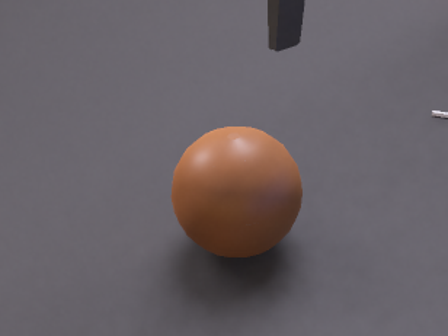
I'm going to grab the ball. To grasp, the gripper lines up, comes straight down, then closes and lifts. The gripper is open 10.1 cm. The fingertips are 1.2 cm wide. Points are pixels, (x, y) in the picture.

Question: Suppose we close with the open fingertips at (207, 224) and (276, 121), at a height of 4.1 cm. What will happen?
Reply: It's held firmly, and lifts cleanly.
